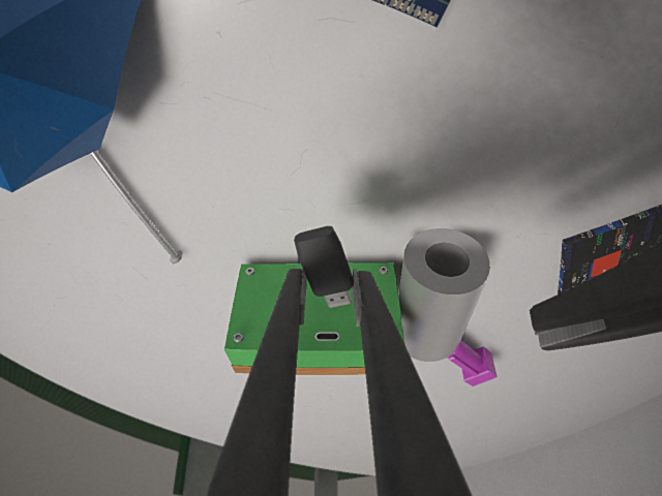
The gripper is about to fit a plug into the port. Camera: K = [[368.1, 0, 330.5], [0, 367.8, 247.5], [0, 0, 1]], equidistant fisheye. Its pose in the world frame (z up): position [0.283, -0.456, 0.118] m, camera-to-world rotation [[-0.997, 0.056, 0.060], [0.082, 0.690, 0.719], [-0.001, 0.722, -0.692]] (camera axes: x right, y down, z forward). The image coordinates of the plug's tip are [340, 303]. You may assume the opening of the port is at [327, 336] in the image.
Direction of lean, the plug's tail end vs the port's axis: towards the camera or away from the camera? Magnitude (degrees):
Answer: away, 14.6°

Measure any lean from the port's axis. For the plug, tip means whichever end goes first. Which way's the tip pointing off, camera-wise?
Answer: Toward the camera.

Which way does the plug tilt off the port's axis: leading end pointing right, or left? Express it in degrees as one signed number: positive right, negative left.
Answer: 16.0

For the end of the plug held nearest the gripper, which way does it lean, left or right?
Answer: left

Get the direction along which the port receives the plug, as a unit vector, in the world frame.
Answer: [0.07, 1.00, 0.00]

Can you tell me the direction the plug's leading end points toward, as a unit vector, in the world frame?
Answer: [-0.22, 0.95, 0.24]

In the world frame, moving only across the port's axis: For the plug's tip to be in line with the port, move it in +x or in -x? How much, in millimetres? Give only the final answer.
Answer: +x, 5.0 mm

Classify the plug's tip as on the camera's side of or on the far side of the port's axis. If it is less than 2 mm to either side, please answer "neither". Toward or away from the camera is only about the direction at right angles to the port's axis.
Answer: camera's side

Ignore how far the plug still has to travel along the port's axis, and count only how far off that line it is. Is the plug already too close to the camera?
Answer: Yes

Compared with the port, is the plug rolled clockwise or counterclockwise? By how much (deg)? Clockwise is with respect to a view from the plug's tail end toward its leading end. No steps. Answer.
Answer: 0.0°

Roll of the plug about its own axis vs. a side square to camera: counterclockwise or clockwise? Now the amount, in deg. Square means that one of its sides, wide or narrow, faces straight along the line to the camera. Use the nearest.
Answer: clockwise, 14.7°

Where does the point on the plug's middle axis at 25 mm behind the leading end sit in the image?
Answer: [316, 241]

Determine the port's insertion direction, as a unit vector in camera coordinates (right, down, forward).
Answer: [0.02, 0.69, 0.72]

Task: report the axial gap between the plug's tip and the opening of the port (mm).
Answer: 28.4 mm

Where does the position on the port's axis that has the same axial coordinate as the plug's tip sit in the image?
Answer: [325, 294]

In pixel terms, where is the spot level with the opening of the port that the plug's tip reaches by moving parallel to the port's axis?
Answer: [339, 344]
